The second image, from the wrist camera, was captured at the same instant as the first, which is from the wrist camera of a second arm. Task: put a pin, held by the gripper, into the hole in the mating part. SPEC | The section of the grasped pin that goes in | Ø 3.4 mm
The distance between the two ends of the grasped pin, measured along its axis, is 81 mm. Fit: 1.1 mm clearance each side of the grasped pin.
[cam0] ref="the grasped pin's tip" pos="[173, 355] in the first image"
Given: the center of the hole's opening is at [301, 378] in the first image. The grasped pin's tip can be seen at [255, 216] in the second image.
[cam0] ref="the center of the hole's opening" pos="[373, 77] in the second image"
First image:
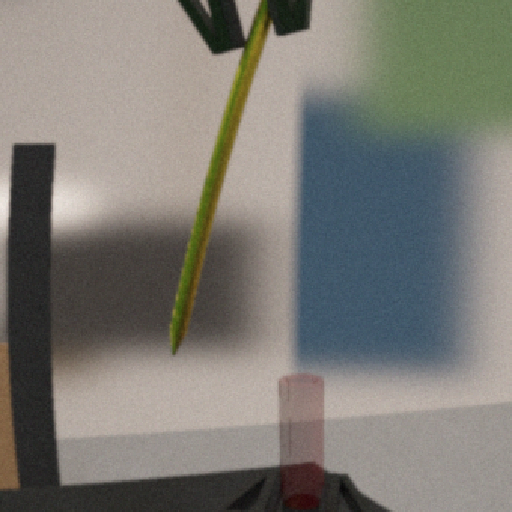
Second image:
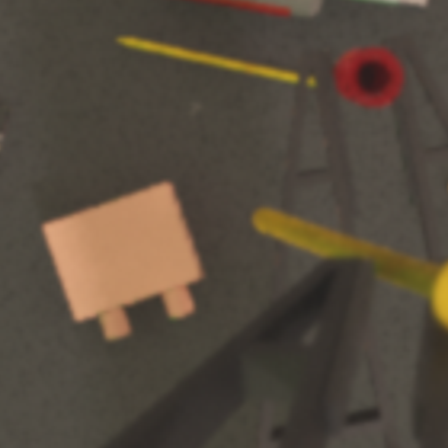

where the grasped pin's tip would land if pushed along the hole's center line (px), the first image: [175, 398]
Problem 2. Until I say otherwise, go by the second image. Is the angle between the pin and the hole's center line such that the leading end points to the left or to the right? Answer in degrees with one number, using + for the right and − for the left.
-15
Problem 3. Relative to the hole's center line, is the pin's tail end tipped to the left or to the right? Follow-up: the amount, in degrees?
right, 15°
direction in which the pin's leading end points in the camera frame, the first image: [-0.29, 0.92, 0.25]
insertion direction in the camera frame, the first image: [-0.03, 0.97, 0.23]
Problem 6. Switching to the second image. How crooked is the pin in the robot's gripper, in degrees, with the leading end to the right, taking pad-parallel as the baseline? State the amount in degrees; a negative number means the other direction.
-27
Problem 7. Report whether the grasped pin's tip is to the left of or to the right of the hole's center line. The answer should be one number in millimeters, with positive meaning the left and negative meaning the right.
+19.2
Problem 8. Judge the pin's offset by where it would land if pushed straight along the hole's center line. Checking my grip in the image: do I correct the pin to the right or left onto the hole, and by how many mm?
Right, 19.2 mm
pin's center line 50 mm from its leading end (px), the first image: [239, 92]
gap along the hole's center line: 8.5 mm
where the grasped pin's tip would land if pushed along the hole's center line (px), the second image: [255, 210]
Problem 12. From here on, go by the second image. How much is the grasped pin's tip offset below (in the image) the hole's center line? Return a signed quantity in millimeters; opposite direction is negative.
+21.3
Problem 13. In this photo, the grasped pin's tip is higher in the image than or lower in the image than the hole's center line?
lower
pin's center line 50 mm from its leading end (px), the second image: [363, 256]
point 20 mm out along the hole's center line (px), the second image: [385, 78]
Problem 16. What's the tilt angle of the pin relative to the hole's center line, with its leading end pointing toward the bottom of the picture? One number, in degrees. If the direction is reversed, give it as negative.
+1
